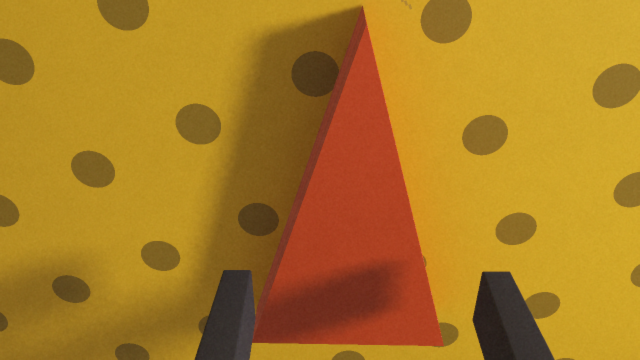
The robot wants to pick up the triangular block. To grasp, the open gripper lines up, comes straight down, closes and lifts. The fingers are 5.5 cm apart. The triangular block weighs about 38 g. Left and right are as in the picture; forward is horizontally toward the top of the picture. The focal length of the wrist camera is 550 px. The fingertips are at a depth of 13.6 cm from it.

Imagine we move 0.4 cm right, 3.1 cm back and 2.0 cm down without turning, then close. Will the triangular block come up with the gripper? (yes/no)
no
